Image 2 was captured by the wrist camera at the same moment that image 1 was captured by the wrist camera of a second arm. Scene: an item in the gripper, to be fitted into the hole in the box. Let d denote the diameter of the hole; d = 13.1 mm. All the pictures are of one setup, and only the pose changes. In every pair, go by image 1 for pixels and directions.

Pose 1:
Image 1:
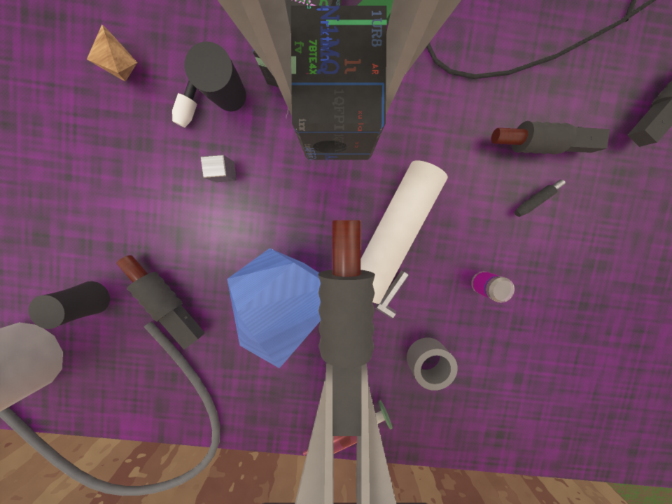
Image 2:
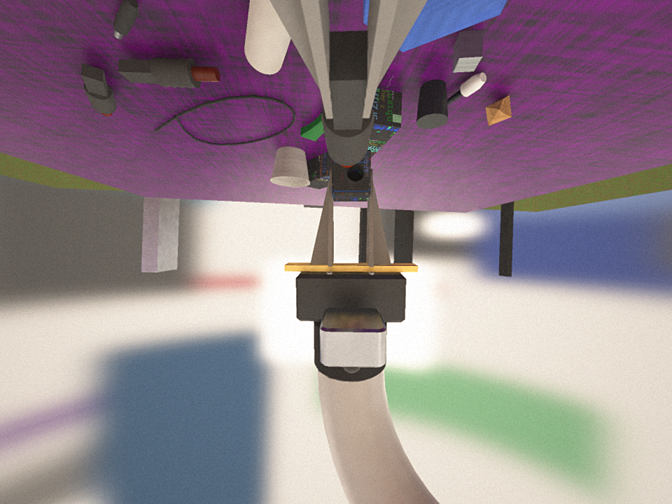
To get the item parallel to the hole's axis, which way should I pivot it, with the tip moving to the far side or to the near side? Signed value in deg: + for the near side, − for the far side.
-2

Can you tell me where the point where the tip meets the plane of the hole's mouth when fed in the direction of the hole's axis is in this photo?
(346, 148)

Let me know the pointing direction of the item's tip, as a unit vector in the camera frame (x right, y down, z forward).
[0.00, -1.00, -0.10]

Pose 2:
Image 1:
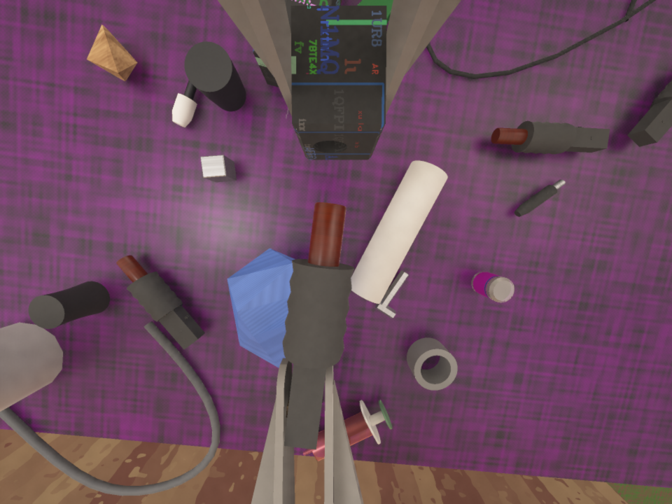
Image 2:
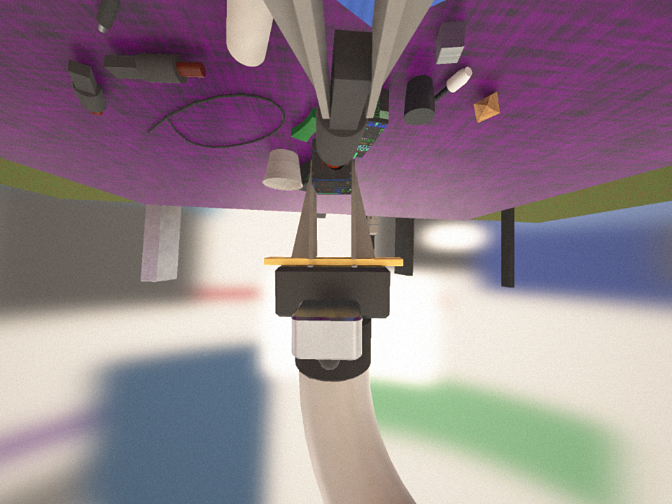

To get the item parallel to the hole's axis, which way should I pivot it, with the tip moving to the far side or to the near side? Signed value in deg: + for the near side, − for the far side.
0

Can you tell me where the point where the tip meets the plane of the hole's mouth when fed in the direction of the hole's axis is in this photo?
(330, 140)

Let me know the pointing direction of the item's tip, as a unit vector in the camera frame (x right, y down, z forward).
[0.12, -0.99, -0.06]

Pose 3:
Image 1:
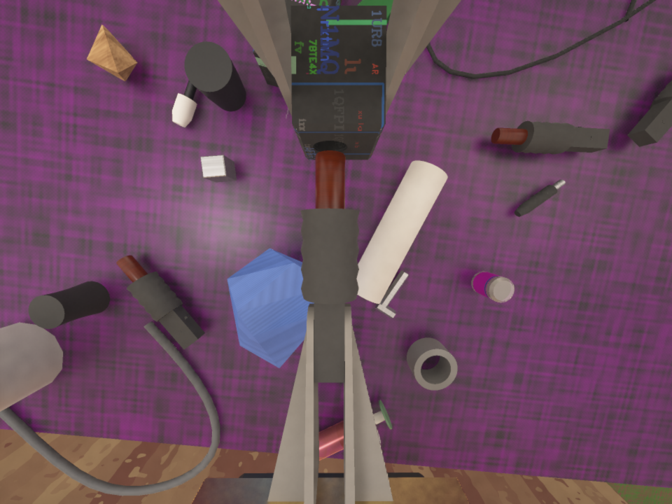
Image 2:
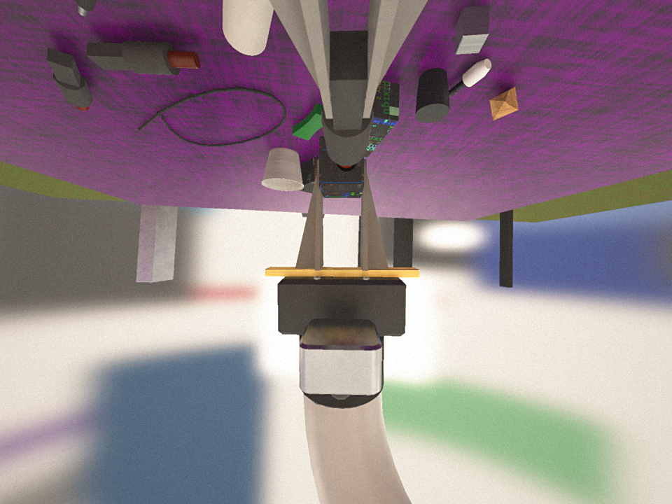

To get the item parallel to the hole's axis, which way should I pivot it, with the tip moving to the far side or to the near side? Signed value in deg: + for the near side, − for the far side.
0

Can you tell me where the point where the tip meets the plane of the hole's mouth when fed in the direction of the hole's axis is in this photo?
(330, 147)

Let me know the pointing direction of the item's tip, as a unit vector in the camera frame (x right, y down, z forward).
[0.00, -1.00, -0.06]

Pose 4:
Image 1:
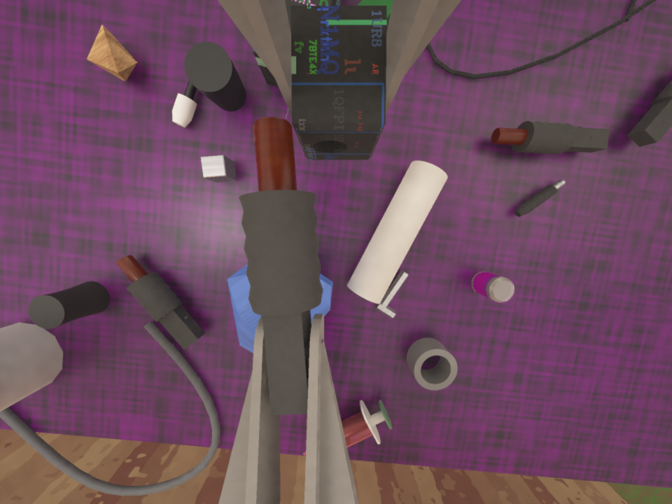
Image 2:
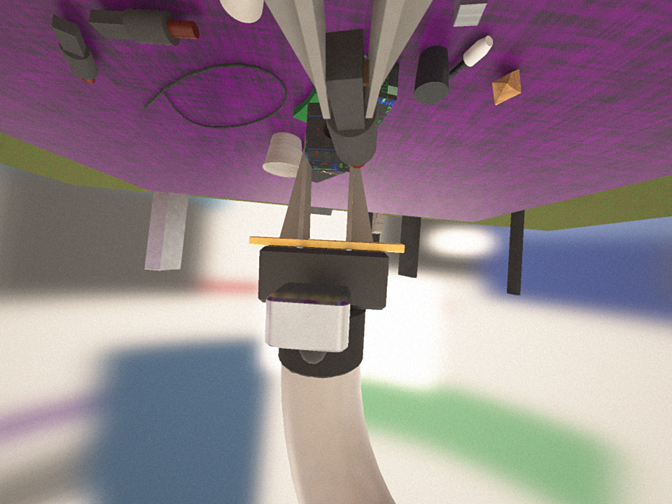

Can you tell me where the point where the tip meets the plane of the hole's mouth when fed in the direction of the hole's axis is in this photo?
(272, 123)

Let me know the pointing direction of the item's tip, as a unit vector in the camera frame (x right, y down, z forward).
[-0.07, -1.00, -0.06]

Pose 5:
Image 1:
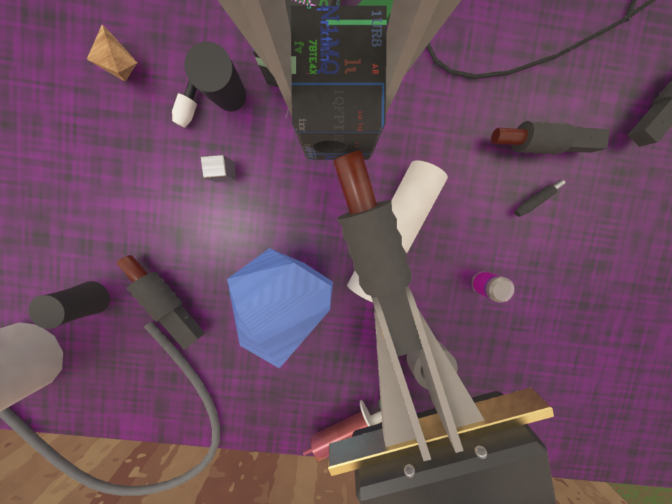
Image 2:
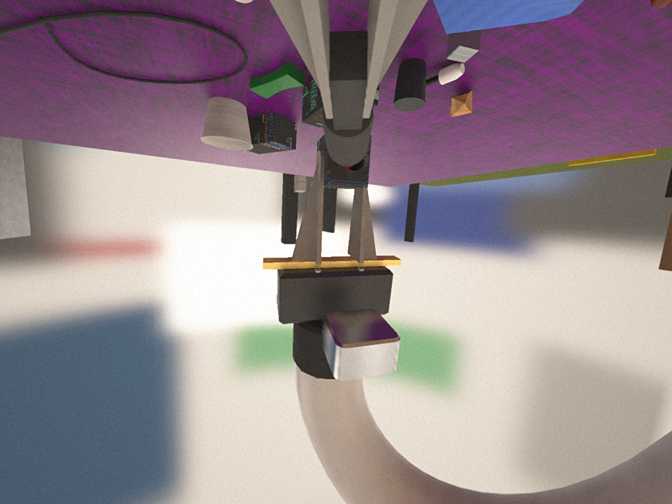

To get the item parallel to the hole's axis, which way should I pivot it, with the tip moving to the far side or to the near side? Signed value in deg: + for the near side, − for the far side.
-11

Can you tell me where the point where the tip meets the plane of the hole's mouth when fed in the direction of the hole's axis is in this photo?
(346, 147)

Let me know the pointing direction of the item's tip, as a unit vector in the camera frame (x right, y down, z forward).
[-0.32, -0.92, -0.23]
